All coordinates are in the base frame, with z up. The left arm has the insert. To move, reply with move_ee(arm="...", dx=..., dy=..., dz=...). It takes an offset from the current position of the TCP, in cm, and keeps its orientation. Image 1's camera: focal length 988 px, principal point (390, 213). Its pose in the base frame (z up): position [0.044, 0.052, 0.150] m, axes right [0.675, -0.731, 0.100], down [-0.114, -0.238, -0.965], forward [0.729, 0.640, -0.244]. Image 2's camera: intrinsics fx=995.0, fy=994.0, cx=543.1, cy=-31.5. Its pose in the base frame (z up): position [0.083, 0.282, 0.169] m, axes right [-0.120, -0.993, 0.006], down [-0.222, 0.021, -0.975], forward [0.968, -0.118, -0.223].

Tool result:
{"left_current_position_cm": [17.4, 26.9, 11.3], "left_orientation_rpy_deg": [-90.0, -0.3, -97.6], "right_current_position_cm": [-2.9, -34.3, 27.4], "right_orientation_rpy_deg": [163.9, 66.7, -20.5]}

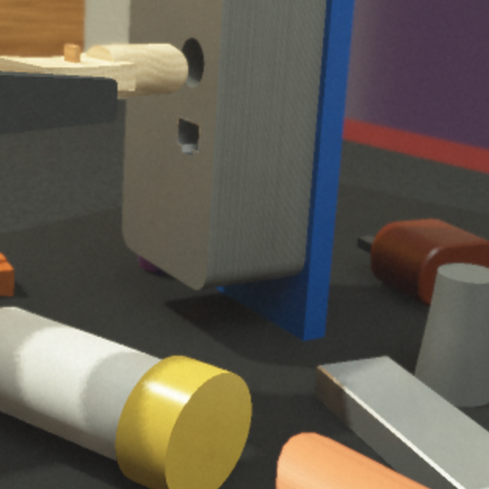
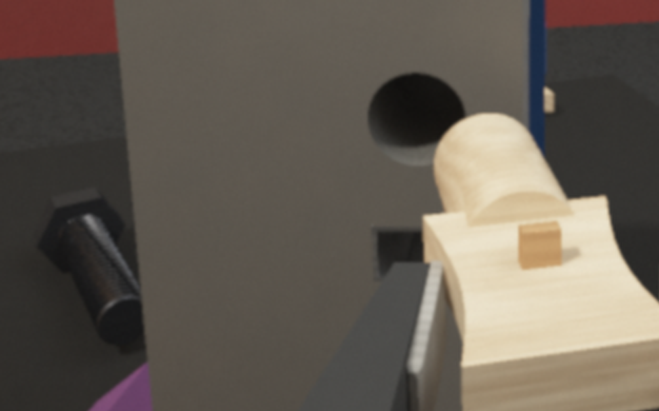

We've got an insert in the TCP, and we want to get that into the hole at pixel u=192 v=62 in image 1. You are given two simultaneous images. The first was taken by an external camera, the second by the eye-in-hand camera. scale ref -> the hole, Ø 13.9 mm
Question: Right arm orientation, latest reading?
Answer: [163.9, 66.7, -20.5]
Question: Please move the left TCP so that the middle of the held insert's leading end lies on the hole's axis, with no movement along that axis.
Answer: move_ee(arm="left", dx=0.1, dy=1.0, dz=0.0)
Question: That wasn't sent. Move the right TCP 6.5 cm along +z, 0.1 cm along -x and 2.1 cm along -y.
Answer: move_ee(arm="right", dx=-0.1, dy=-2.1, dz=6.5)
